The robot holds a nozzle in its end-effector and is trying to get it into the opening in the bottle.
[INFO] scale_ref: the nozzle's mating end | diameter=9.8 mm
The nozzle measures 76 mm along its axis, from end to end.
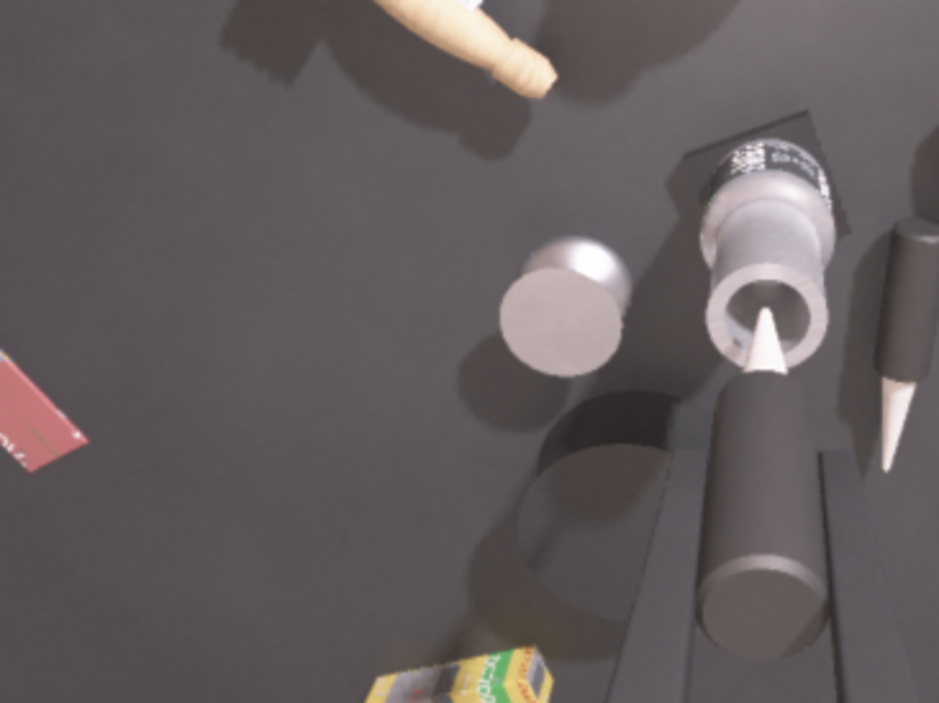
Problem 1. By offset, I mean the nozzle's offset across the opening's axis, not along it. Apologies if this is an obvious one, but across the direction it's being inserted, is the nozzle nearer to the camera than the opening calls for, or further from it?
nearer
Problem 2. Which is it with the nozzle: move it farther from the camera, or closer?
Move it farther from the camera, 2.7 mm.
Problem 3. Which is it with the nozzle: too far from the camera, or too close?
Too close to the camera, 2.7 mm.
